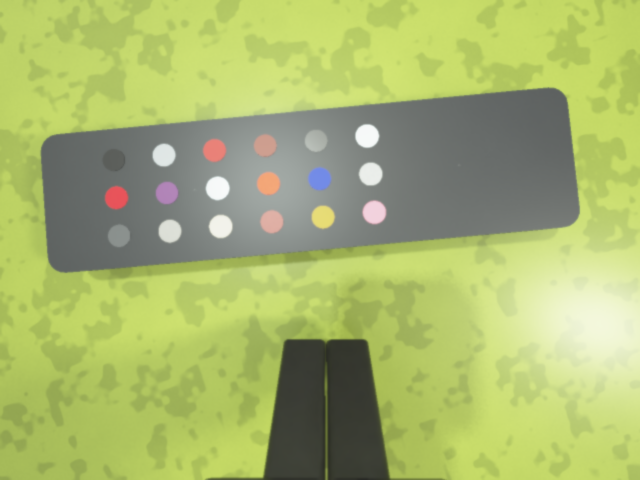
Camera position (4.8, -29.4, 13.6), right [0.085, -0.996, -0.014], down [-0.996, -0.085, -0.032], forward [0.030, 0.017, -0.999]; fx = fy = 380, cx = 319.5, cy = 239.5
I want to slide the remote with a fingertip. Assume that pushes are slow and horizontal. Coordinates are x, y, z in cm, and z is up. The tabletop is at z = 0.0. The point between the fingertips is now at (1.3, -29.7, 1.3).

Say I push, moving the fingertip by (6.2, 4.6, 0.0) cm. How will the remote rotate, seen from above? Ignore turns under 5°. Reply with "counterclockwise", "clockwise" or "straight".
clockwise
